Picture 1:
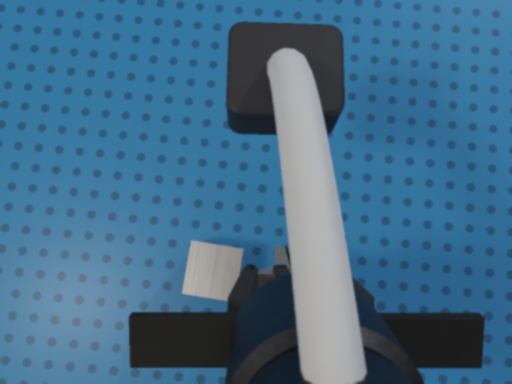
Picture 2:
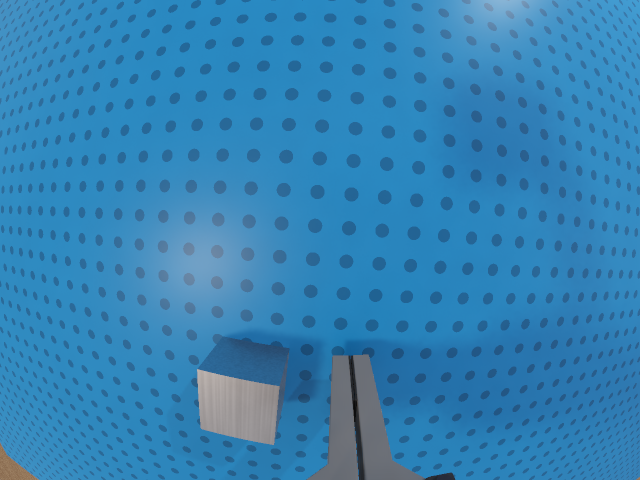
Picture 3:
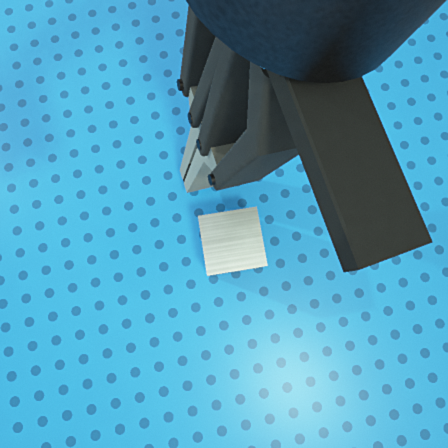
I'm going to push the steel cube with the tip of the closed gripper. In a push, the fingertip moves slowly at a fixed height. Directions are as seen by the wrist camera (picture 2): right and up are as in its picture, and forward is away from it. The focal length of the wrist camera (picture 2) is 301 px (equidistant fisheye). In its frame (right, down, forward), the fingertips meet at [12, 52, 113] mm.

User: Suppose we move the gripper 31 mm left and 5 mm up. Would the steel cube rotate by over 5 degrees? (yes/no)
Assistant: yes
